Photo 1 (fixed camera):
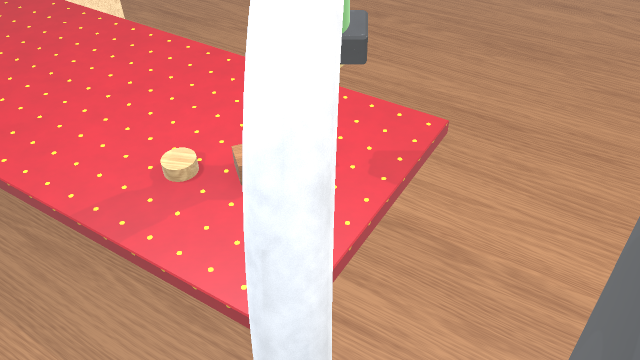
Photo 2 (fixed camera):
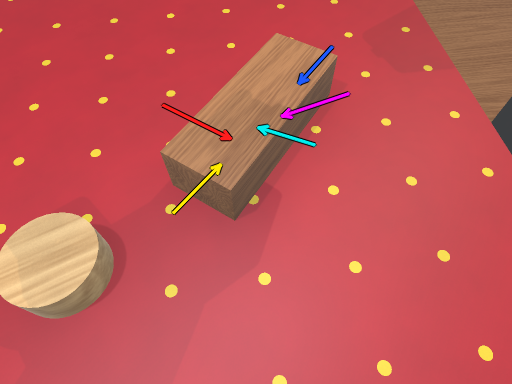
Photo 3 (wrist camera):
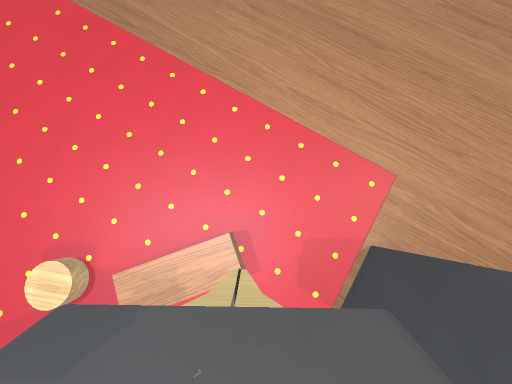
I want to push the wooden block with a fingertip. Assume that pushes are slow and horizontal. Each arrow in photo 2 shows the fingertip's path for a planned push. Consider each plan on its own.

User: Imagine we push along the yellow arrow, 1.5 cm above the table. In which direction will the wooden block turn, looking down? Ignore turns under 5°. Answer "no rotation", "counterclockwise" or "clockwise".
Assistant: no rotation

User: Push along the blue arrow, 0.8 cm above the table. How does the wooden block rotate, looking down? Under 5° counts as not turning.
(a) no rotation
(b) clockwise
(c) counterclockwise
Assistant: a
